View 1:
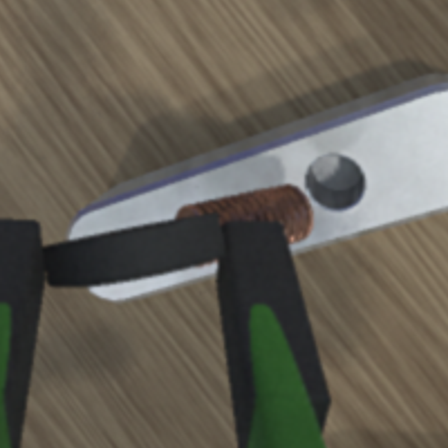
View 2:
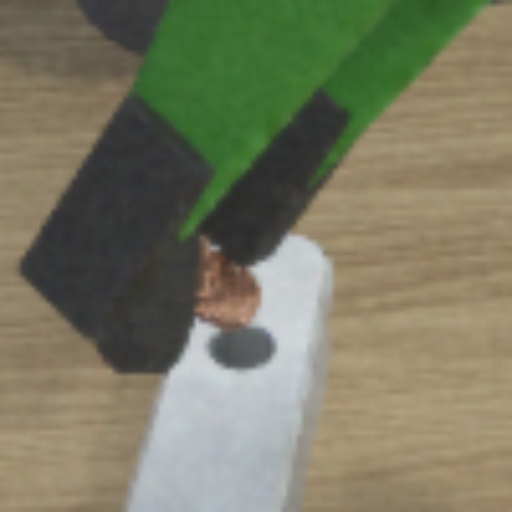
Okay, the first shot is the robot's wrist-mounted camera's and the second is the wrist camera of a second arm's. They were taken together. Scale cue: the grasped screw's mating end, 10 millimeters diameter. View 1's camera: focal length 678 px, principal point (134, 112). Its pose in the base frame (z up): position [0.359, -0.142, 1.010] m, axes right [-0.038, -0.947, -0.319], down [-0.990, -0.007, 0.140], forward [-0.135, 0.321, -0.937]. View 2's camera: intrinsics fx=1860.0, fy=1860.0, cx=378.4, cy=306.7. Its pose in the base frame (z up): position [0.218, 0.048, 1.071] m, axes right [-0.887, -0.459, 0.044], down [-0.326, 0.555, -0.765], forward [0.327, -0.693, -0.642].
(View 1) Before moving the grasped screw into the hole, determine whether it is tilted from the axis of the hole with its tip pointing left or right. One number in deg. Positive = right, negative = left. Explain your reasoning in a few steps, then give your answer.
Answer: Tip at (294, 212)
30 mm back along its center line: (138, 248)
If it were straight, that would be at (271, 278)
The difference has a component of 146.6 px left
At about 7.21 px/mm, that's 146.6 / 7.21 = 20.3 mm
Its tail end leans asin(20.3 / 30) = 43° that way, so its tip points right
=> +43
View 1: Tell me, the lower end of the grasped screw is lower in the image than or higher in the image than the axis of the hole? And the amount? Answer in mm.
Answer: 2.0 mm lower
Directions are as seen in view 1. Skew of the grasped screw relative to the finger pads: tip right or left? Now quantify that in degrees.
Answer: 61° right
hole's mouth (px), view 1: (334, 182)
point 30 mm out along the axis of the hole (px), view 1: (326, 232)
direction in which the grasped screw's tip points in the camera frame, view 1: [0.88, -0.11, 0.47]
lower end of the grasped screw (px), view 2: (231, 298)
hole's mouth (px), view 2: (241, 346)
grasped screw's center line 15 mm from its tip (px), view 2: (194, 278)
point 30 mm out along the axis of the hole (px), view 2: (241, 188)
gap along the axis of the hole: 14.5 mm
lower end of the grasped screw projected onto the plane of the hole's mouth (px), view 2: (232, 372)
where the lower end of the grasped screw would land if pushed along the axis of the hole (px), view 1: (302, 190)
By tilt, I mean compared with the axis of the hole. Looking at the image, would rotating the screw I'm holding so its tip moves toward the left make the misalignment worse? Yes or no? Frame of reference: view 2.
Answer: No
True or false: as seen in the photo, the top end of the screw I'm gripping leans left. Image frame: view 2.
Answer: True
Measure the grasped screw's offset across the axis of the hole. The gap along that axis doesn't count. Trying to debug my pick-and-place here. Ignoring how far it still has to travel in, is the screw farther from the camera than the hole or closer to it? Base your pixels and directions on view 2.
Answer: Closer
